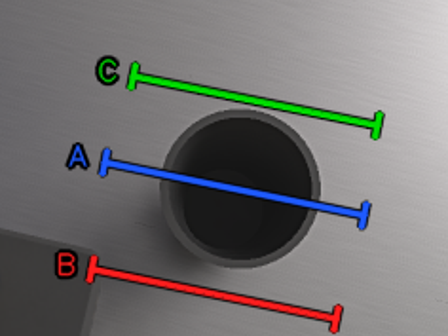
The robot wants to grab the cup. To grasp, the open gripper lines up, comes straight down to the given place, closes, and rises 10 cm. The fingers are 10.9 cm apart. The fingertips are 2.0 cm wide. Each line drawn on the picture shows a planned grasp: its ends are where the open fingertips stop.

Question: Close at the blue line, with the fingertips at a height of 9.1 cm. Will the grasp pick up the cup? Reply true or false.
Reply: true
